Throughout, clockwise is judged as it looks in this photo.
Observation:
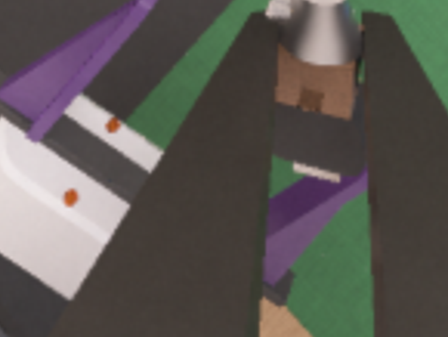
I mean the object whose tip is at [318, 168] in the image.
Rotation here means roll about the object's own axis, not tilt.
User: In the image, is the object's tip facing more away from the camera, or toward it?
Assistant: Away
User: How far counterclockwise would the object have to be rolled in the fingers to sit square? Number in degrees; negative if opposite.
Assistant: 13.0
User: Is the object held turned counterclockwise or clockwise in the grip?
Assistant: Clockwise
